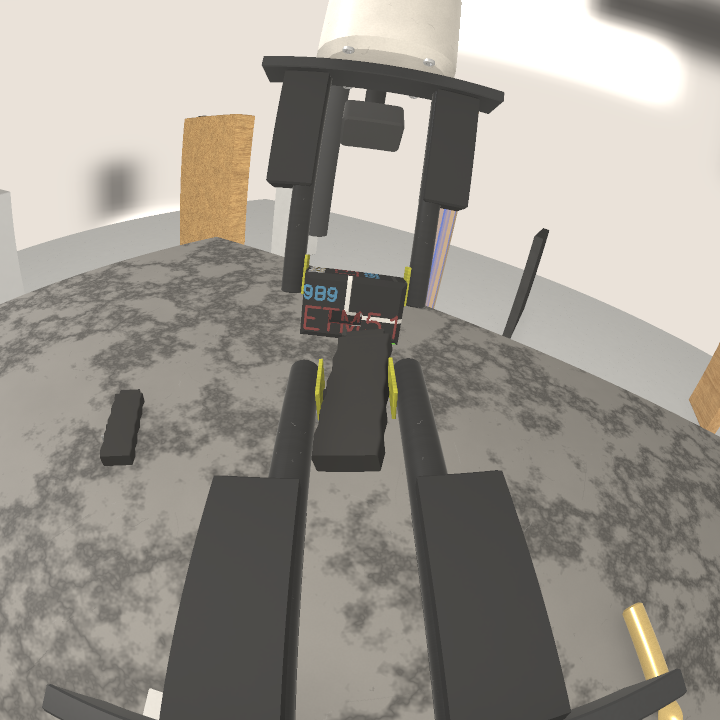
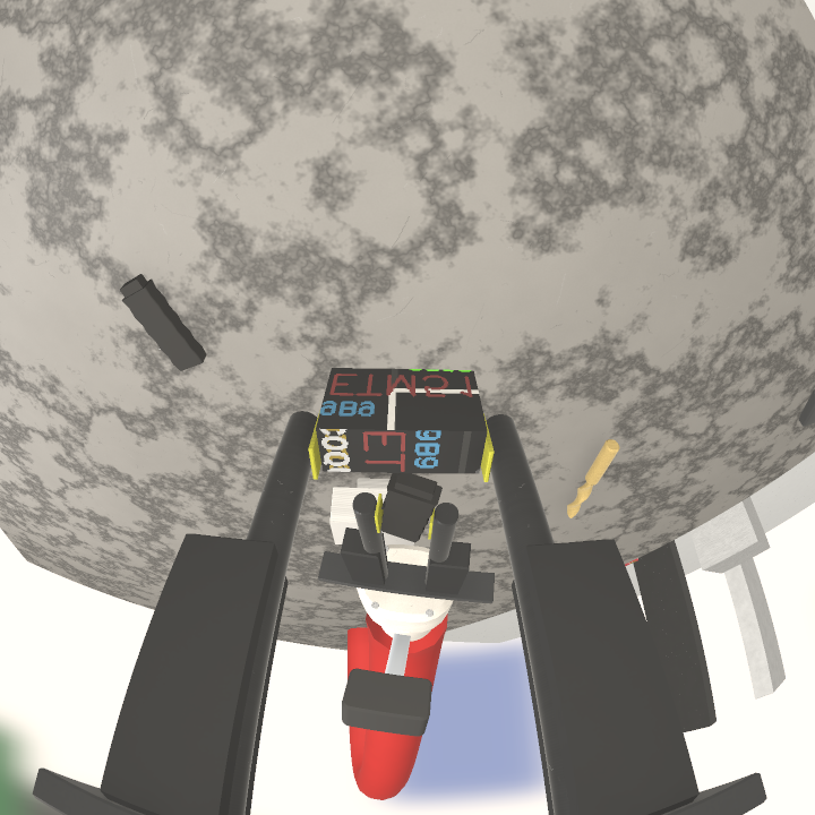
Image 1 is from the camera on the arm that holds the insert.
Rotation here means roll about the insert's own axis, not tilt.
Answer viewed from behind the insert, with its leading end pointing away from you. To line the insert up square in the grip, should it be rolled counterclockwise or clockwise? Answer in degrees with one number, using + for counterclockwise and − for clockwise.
-10
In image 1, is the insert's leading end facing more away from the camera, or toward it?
Away
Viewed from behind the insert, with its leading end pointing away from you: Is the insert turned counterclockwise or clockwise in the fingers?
Counterclockwise
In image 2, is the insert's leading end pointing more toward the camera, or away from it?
Toward
